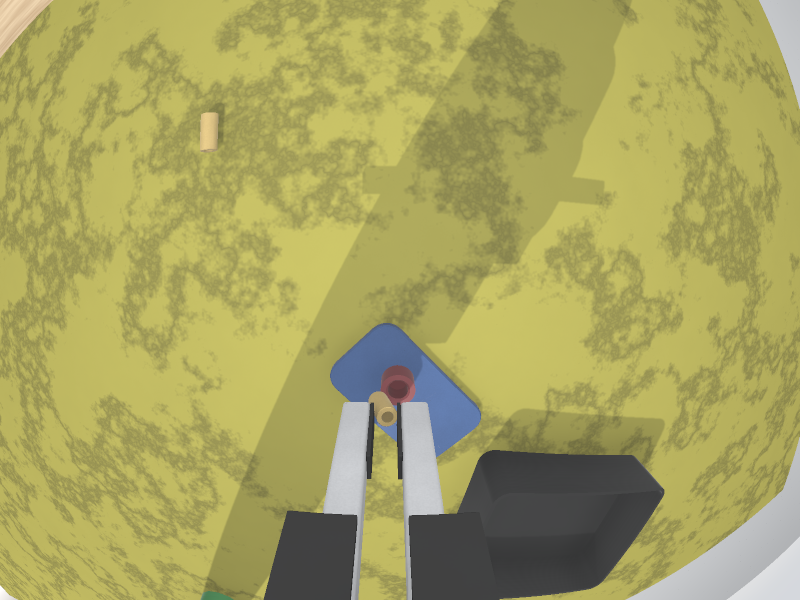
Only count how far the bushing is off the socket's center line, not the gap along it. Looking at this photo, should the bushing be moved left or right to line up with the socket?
It should be moved right.
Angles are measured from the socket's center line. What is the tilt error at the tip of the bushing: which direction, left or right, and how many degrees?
Left, 14°
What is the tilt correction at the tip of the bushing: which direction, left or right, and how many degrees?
Right, 14°
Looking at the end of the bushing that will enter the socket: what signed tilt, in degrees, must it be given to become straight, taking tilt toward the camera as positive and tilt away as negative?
6°
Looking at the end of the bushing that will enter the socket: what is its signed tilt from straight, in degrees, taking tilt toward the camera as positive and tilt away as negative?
-6°
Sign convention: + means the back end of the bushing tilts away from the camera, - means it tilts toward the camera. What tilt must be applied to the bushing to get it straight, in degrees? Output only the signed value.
+6
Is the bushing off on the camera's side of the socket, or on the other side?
the other side
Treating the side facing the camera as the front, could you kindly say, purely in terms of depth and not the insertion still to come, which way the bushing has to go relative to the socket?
Toward the front
